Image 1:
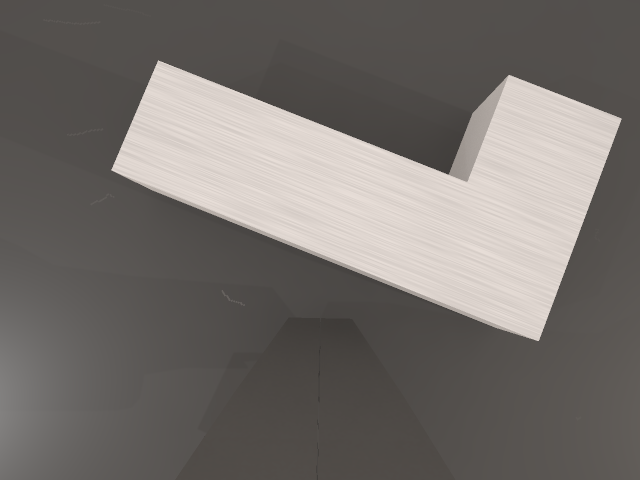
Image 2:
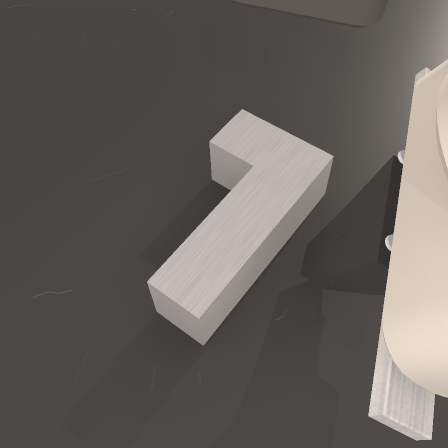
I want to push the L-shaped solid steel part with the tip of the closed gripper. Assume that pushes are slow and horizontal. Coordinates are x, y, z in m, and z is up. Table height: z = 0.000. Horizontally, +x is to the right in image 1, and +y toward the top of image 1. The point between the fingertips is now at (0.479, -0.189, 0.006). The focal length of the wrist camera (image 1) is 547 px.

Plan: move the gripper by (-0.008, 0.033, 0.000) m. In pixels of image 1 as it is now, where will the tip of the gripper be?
(287, 196)

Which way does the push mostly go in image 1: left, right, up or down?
up

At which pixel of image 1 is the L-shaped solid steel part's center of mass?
(379, 197)

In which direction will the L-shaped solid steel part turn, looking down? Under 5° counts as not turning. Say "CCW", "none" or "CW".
CW

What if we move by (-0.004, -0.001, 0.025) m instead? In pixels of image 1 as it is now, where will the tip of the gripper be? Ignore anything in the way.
(299, 362)
